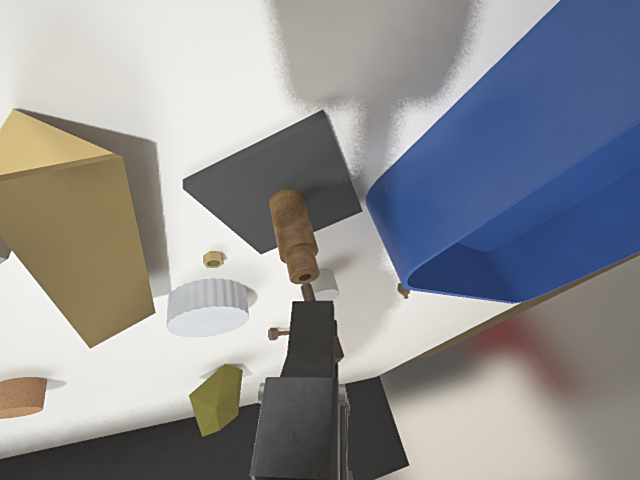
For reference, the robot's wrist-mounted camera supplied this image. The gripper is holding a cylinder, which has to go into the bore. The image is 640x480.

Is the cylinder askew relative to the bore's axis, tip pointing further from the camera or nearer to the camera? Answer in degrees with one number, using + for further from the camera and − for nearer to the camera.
-2
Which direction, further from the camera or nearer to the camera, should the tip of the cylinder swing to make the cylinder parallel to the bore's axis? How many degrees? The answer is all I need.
further, 2°
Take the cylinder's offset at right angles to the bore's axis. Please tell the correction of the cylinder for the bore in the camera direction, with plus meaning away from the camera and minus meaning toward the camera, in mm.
-2.2 mm
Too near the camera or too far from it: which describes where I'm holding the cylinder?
Too far from it.
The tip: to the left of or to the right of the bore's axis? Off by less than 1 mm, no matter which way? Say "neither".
neither
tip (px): (305, 285)
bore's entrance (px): (305, 277)
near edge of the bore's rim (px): (304, 274)
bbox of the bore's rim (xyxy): [298, 274, 311, 280]
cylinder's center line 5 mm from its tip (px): (309, 297)
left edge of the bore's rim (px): (298, 279)
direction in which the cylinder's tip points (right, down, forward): [-0.28, -0.81, 0.52]
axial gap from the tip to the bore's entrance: 2.4 mm
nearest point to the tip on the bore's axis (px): (306, 283)
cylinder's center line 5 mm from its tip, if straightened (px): (308, 297)
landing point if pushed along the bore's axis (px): (304, 280)
